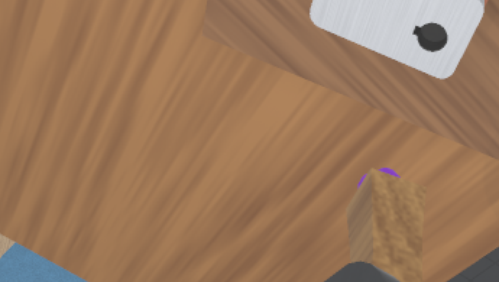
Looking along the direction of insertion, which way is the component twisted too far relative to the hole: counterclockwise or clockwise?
clockwise
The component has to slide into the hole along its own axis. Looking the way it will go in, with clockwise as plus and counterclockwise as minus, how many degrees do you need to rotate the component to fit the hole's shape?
-5°
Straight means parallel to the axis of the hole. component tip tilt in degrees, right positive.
-11
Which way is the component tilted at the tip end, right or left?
Left
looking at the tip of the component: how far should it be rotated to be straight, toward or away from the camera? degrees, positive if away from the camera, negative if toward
+2°
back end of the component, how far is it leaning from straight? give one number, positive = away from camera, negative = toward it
+2°
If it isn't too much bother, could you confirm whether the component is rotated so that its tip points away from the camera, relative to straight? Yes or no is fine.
No
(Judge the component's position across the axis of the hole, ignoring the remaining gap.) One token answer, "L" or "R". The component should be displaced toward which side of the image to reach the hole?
R
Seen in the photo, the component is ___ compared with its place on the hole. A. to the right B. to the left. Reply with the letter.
B
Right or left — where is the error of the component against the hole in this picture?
Left
